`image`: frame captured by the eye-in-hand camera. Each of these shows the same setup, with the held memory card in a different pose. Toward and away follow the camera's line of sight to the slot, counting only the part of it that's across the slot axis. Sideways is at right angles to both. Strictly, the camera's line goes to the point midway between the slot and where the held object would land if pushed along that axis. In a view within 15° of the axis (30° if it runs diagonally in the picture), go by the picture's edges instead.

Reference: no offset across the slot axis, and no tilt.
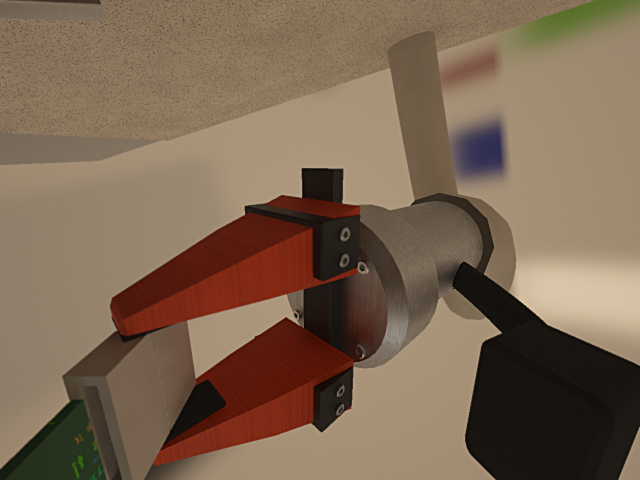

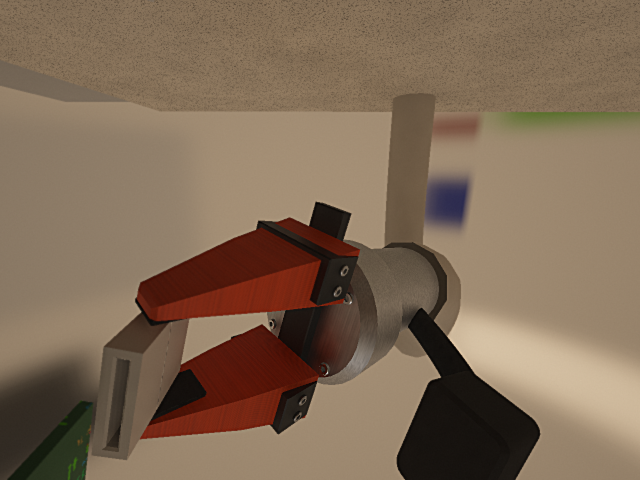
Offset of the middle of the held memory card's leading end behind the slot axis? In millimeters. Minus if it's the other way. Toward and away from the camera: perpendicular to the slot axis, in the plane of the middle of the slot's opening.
0.0
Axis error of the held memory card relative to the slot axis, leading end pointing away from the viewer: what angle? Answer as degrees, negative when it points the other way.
0
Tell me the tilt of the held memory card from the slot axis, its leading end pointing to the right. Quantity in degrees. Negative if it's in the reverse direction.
0
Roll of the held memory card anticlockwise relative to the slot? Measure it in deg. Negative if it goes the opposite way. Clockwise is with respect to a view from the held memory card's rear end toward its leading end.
0
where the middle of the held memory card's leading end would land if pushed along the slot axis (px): (116, 407)
